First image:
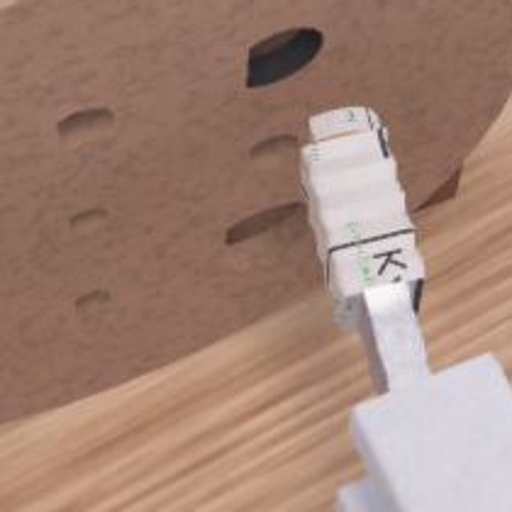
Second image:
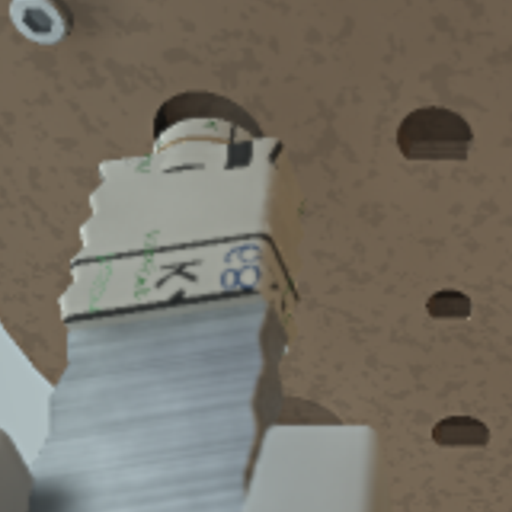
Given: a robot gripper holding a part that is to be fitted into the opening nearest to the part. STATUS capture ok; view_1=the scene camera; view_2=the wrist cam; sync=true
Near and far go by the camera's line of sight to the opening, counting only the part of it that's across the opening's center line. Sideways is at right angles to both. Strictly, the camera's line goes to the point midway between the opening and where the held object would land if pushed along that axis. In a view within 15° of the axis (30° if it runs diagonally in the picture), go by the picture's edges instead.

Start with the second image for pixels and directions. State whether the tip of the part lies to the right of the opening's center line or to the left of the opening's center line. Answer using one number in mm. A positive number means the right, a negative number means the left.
+1.2

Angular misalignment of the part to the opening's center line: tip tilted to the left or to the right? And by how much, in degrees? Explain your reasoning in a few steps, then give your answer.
Tip at (211, 157)
30 mm back along its center line: (177, 359)
If it were straight, that would be at (121, 329)
The difference has a component of 64.5 px to the right
At about 10.96 px/mm, that's 64.5 / 10.96 = 5.9 mm
Its rear end leans asin(5.9 / 30) = 11° that way, so its tip points to the left
Answer: Left, 11 deg

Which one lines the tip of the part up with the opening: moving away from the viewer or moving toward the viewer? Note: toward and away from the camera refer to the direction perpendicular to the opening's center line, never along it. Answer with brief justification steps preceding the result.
The second image: tip at (211, 157), opening at (210, 140)
The first image: tip at (333, 124), opening at (276, 57)
Let g be the gap along the axis, d the offset away from the second image's camera, and s the offset to the right in the second image
s ≈ 1.2 mm
In the second image it looks 1.8 mm out along the axis: 0.6 g + 0.8 d - 0.01 s = 1.8
In the first image it looks 12.1 mm out along the axis: 0.9 g - 0.33 d + 0.28 s = 12.1
Solving: g = 10.9 mm, d = -5.9 mm
Answer: Away

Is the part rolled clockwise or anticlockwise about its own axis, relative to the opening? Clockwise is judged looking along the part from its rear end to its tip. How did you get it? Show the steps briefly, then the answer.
Across its tip, its midline runs from (161, 164) to (261, 150)
Matched to the opening, that would run from (160, 161) to (263, 153)
So it's rolled about 5° anticlockwise
Answer: Anticlockwise

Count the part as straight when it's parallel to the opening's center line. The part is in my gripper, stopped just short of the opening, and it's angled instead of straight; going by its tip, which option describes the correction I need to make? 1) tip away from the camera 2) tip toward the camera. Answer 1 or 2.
1

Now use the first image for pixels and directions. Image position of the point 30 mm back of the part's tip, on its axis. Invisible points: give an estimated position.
(387, 325)

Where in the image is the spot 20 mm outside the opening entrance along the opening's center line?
(334, 174)

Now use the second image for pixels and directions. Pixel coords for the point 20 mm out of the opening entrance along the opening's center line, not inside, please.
(160, 231)

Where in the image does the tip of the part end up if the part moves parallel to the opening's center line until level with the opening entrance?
(235, 112)

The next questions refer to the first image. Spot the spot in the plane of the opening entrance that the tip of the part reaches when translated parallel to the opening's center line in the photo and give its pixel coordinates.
(302, 62)

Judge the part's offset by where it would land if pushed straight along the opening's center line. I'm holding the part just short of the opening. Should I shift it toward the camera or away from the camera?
I should shift it toward the camera.

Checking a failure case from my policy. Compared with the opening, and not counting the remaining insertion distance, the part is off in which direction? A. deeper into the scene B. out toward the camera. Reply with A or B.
A

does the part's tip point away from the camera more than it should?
no
